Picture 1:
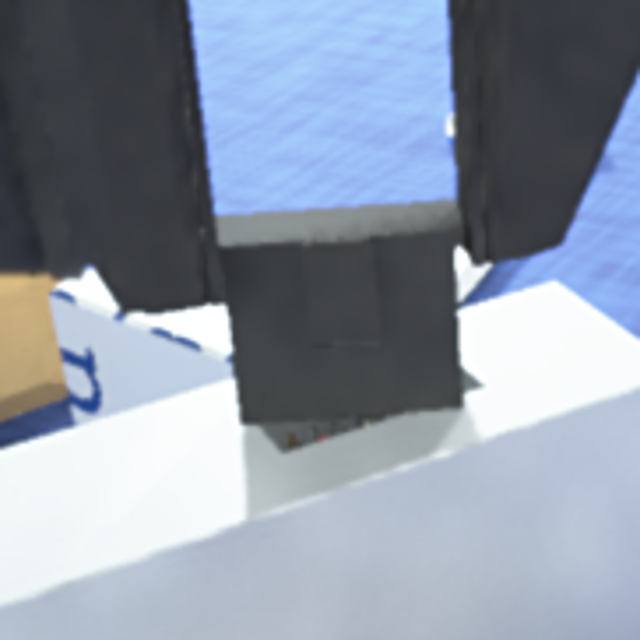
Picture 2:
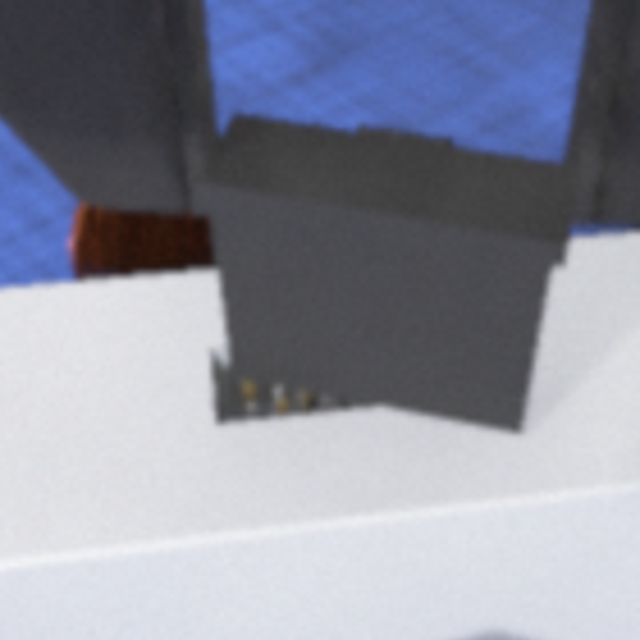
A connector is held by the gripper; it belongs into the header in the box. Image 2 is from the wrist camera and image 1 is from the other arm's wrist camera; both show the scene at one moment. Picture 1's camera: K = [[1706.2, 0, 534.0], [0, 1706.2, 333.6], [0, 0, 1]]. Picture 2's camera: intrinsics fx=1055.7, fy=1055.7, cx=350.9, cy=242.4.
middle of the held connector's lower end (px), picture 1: (351, 401)
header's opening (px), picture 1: (371, 403)
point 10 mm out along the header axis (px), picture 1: (362, 318)
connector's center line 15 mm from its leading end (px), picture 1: (340, 270)
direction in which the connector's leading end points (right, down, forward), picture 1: [0.02, 0.89, 0.46]
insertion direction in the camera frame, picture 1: [0.05, 0.88, 0.47]
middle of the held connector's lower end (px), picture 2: (383, 371)
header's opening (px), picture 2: (358, 369)
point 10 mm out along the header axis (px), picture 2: (363, 281)
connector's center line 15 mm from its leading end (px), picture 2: (387, 232)
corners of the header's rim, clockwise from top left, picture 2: (208, 347), (487, 319), (512, 392), (214, 425)
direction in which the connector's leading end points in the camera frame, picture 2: [0.00, 0.73, 0.69]
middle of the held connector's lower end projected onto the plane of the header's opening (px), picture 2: (382, 375)
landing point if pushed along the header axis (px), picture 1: (352, 405)
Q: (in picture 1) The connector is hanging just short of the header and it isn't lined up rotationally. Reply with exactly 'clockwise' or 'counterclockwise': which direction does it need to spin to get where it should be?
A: counterclockwise
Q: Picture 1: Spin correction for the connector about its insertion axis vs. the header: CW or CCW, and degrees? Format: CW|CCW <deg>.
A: CCW 23
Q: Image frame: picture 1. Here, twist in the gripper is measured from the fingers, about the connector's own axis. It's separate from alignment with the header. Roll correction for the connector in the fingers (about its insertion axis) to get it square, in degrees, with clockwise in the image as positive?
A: -11°
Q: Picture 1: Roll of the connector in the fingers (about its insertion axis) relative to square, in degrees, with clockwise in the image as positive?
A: 11°
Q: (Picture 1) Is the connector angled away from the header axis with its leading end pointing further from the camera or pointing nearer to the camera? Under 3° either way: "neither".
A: neither
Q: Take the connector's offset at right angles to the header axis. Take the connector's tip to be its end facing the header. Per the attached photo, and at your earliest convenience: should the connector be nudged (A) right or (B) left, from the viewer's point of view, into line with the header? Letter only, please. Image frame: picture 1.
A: A
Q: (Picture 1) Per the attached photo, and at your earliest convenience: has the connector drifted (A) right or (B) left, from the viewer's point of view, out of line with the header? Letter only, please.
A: B
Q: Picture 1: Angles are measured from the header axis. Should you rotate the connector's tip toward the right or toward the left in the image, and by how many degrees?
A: Toward the right, 2°
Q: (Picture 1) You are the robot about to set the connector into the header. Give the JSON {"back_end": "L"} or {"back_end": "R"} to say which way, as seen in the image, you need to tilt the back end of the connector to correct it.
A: {"back_end": "L"}
